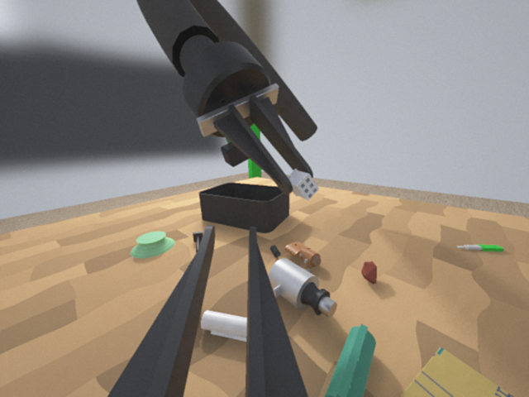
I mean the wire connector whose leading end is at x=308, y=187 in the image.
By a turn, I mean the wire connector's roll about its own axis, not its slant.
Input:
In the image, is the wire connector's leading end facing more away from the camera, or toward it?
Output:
toward
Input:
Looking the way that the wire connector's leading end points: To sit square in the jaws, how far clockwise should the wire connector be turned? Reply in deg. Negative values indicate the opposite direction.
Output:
-16.3
